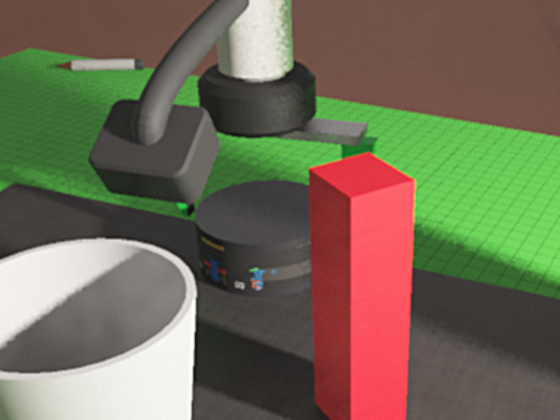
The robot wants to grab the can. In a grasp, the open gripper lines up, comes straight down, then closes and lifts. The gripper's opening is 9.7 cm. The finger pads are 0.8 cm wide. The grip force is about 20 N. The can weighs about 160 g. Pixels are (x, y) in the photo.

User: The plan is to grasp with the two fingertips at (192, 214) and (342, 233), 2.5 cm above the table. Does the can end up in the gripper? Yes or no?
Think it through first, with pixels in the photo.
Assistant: Way in: clear.
The fingers overlap it by 1.0 cm from their tips.
Width at the pads: 8.4 cm
Once gripped, the pads press on it head-on.
Weight: about 160 g
Center of mass: (267, 235), 0.1 cm horizontally from the middle of where it's gripped
The pads can hold that.
Answer: Yes
